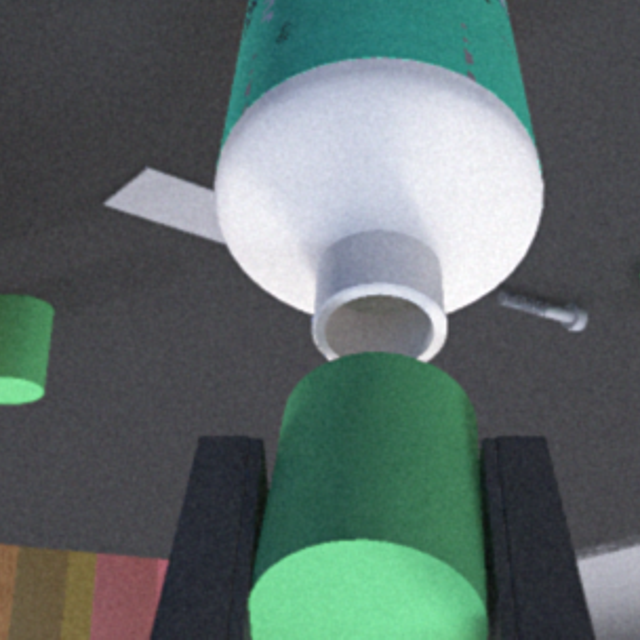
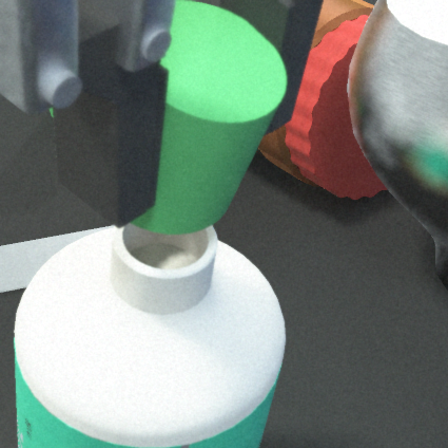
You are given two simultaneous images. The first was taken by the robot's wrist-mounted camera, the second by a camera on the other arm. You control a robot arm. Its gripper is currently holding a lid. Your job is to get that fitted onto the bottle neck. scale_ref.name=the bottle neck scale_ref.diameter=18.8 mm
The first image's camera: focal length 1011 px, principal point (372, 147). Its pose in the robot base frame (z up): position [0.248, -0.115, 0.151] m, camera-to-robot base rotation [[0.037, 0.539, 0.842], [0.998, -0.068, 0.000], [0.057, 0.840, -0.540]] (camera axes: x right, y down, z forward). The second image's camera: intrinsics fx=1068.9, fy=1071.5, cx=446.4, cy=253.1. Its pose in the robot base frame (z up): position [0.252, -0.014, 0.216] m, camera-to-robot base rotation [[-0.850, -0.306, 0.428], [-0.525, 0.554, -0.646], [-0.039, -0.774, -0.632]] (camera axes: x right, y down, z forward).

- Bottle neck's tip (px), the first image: (379, 332)
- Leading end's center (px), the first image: (380, 426)
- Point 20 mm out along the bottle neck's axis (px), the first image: (380, 454)
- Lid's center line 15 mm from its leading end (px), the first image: (374, 517)
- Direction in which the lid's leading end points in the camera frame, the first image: [0.05, -0.46, 0.89]
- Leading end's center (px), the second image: (161, 176)
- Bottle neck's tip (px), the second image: (165, 237)
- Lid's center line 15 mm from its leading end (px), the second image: (184, 120)
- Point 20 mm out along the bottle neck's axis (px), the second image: (175, 159)
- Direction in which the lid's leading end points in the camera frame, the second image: [-0.44, 0.56, 0.70]
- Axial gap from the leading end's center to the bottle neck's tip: 0.0139 m
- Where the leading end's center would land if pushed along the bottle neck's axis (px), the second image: (155, 229)
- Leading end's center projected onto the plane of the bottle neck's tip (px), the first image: (379, 344)

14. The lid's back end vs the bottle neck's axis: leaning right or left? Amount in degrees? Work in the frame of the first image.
3° left

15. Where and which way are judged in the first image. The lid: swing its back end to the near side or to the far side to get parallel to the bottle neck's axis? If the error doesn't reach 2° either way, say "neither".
Far side

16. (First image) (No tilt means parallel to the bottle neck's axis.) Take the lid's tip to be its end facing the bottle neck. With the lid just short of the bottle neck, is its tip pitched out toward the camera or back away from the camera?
Back away from the camera

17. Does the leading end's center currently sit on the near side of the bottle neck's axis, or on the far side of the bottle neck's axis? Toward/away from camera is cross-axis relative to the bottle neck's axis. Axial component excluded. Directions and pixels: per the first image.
Far side

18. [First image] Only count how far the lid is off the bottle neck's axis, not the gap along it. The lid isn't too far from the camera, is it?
Yes, it is.

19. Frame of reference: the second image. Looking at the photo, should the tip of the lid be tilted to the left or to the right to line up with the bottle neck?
To the right.
